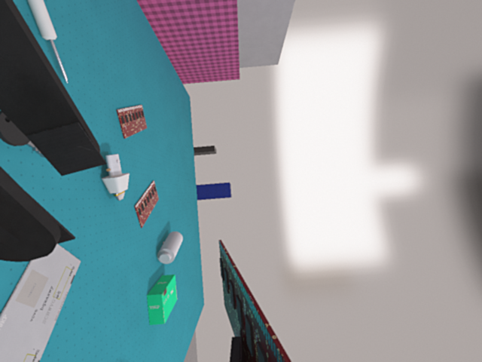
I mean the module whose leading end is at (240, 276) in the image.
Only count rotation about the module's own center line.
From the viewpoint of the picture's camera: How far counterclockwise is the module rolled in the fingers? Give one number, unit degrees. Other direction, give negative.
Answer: +15

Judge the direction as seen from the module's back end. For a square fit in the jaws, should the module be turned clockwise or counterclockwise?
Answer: counterclockwise
